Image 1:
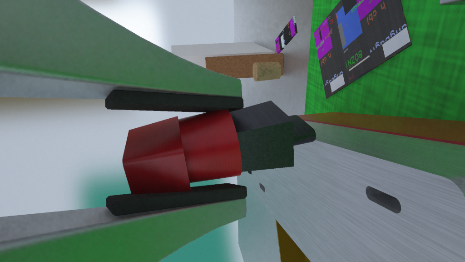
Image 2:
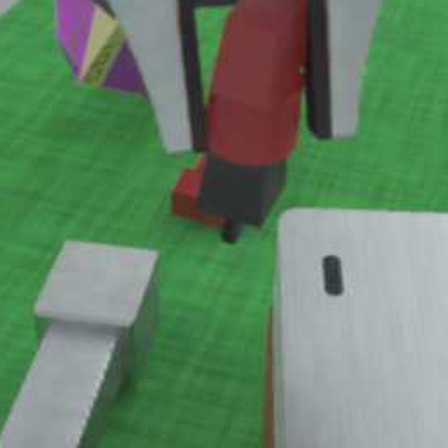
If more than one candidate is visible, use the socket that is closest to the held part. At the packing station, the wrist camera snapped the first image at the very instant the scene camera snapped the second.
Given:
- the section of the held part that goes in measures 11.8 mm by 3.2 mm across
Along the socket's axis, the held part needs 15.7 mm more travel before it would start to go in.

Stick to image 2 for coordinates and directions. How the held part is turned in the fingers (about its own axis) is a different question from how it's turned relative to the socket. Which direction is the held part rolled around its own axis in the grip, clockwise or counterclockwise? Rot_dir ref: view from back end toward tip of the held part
clockwise

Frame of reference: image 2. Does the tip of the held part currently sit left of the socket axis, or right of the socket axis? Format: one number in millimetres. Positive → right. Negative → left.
-17.7

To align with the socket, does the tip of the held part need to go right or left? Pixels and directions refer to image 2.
right

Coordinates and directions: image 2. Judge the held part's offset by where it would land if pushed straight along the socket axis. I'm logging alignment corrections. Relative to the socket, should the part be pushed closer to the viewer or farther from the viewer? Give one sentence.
It should be pushed farther from the viewer.

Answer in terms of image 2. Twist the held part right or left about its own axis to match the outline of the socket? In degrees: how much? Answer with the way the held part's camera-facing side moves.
right, 18°

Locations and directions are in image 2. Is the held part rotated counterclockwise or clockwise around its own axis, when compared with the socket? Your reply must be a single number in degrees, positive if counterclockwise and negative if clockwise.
-18

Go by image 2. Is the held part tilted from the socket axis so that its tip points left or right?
left
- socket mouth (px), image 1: [381, 198]
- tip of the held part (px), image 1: [304, 127]
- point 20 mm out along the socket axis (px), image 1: [303, 211]
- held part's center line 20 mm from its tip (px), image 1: [225, 142]
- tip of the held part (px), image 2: [237, 225]
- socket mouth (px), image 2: [332, 275]
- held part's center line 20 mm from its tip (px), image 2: [251, 126]
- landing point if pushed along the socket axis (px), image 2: [234, 295]
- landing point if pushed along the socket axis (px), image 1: [362, 121]

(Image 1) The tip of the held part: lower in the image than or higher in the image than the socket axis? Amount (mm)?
higher, 19.3 mm

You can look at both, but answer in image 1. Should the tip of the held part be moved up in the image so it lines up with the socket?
no
